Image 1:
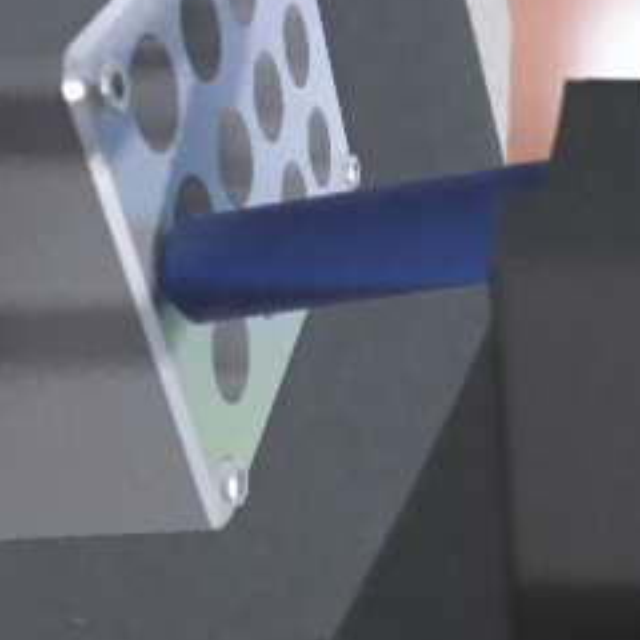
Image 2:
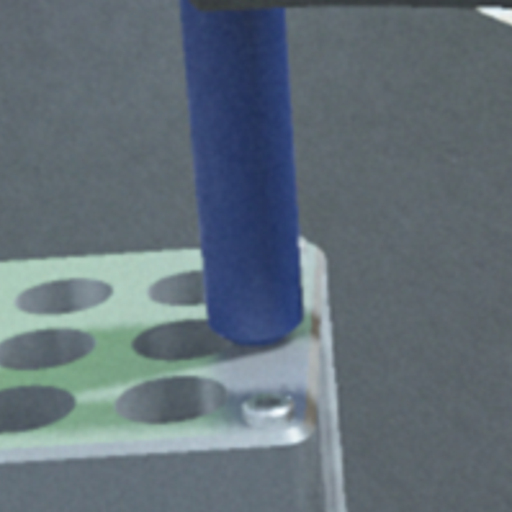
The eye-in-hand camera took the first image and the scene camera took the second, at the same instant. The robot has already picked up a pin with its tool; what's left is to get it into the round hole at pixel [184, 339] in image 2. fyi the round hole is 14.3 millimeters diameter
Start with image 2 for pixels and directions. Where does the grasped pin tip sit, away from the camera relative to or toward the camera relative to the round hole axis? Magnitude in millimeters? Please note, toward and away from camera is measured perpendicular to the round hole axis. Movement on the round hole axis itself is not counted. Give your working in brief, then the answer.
Image 2: tip at (256, 329), round hole at (184, 339)
Image 1: tip at (178, 273), round hole at (195, 230)
Let g be the gap along the axis, d the offset away from image 2's camera, and s the offset to the right in image 2
s ≈ 9.6 mm
In image 2 it looks 0.2 mm out along the axis: 0.93 g + 0.38 d - 0.01 s = 0.2
In image 1 it looks 5.0 mm across the axis (down is positive): 0.8 d + 0.6 s = 5.0
Solving: g = 0.7 mm, d = -0.9 mm
=> toward, 0.9 mm
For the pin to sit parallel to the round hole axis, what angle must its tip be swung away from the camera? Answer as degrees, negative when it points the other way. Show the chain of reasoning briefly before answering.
If it were straight, the pin would be seen about 68° from end-on
It's seen about 61° from end-on
Its rear end leans 68 - 61 = 7° toward the camera, so its tip points away from the camera
=> -7
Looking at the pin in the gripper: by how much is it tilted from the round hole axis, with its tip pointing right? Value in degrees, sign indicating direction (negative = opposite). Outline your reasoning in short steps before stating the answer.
Tip at (256, 329)
30 mm back along its center line: (241, 122)
If it were straight, that would be at (236, 113)
The difference has a component of 3.4 px right
At about 7.86 px/mm, that's 3.4 / 7.86 = 0.4 mm
Its rear end leans asin(0.4 / 30) = 1° that way, so its tip points left
=> -1
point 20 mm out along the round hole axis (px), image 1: (351, 220)
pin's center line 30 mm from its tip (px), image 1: (418, 236)
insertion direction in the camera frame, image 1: [-0.99, 0.06, 0.08]
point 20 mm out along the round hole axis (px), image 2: (169, 197)
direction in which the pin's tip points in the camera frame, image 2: [0.05, 0.91, 0.42]
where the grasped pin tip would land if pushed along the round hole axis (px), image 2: (257, 334)
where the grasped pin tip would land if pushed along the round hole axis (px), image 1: (172, 273)
